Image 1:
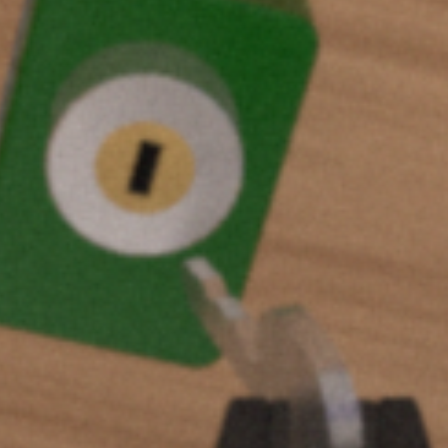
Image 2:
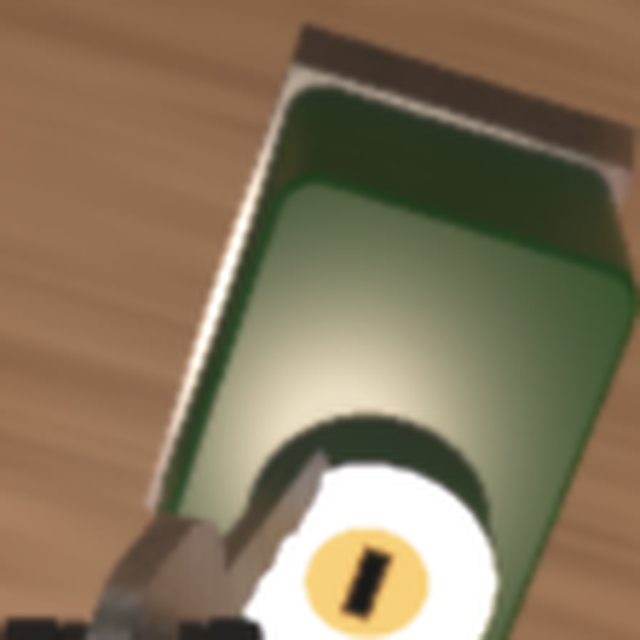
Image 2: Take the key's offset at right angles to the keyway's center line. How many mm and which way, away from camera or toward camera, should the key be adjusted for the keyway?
13.5 mm away from the camera.
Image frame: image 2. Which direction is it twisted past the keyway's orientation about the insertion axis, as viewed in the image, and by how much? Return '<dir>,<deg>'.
counterclockwise,16.6
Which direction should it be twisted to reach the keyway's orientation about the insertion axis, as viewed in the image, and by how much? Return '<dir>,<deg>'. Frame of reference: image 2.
clockwise,16.6
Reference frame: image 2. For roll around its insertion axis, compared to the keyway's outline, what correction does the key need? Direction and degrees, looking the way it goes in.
Clockwise 16.6°
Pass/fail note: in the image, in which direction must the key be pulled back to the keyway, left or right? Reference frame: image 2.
Right
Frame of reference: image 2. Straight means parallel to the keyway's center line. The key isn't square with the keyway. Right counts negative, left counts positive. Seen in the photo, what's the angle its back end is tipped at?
15.3°
